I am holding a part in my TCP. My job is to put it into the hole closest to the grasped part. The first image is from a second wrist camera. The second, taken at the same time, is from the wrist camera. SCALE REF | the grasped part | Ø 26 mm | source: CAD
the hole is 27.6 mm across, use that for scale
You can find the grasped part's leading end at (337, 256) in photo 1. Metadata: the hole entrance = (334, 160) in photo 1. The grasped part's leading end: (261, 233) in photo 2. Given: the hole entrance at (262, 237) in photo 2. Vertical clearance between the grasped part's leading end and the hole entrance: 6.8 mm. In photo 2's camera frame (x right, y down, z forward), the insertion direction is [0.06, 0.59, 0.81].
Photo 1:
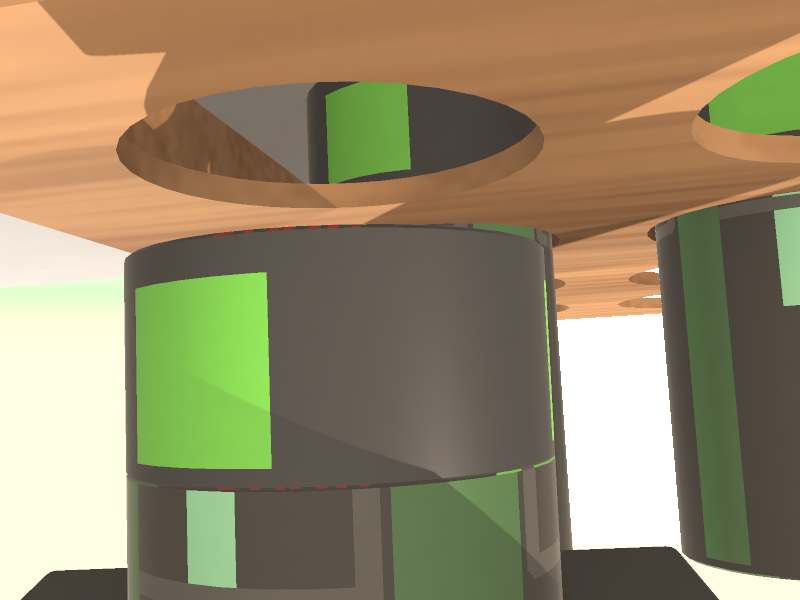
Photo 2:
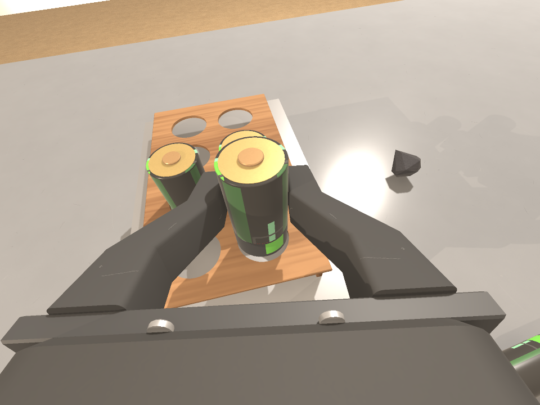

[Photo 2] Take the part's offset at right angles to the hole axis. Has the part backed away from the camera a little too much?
No
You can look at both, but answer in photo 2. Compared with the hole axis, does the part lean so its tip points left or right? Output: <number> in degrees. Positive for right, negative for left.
-1
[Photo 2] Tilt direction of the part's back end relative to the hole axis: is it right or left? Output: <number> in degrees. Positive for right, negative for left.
1
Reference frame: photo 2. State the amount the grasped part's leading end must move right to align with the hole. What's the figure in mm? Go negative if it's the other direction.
0.3
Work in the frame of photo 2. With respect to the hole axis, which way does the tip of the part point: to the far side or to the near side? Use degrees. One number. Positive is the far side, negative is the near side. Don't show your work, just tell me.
-2
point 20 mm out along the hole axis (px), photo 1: (346, 465)
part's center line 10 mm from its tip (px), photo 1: (343, 414)
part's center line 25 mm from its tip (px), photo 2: (257, 203)
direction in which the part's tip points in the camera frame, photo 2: [0.05, 0.61, 0.79]
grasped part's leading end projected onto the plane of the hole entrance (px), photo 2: (262, 239)
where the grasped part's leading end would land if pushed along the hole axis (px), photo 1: (334, 153)
